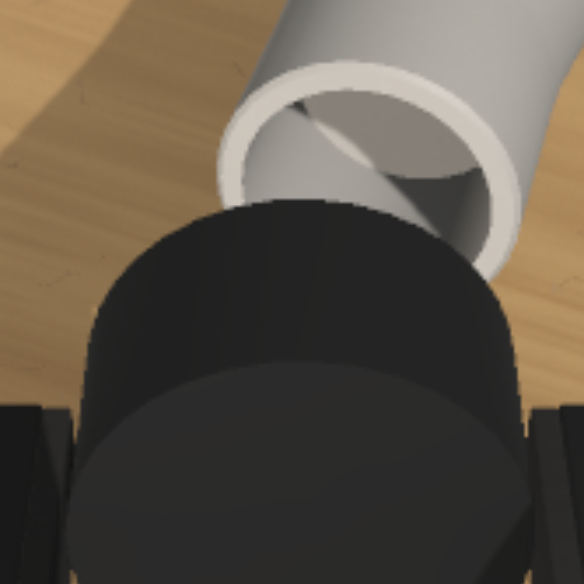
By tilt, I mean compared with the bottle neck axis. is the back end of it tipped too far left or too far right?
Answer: right
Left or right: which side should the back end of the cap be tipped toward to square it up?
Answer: Left
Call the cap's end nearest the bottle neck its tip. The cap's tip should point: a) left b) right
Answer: b
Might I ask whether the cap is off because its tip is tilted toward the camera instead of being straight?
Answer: No
